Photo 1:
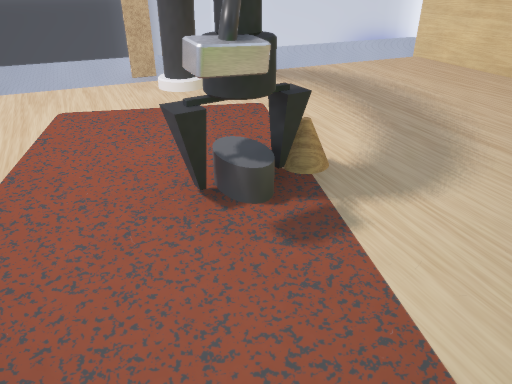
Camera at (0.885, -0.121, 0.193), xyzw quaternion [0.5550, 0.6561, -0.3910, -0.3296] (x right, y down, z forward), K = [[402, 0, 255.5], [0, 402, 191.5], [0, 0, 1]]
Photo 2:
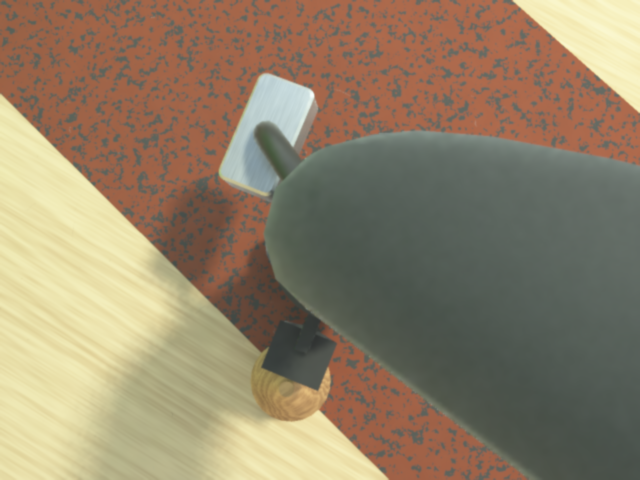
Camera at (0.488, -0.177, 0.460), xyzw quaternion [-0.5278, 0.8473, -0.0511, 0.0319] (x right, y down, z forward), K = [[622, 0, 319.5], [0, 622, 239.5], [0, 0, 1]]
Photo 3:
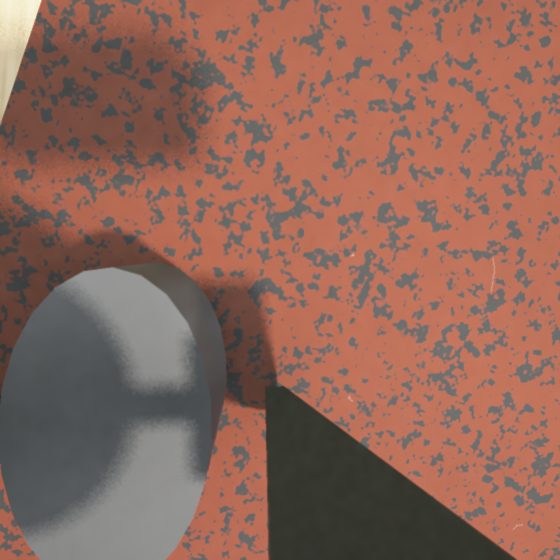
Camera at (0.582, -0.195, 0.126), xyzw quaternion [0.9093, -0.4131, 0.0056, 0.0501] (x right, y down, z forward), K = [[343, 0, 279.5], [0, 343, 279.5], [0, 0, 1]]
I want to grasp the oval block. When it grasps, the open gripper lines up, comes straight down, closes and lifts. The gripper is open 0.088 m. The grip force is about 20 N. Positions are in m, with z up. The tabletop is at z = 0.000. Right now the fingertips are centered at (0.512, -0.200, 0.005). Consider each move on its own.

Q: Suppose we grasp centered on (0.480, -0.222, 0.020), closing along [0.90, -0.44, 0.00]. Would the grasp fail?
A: Yes.

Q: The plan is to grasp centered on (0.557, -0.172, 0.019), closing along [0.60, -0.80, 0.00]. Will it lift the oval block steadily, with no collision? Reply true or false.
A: false

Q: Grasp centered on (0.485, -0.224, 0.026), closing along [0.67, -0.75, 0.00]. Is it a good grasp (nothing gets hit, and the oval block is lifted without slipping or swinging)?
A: No.

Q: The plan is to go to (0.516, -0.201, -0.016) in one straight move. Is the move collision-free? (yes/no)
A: no

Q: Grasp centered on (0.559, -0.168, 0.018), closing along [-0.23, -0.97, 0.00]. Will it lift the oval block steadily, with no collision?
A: No

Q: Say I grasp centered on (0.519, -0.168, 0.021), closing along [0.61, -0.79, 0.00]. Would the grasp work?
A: No.

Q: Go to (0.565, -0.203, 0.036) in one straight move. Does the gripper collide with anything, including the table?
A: Yes.
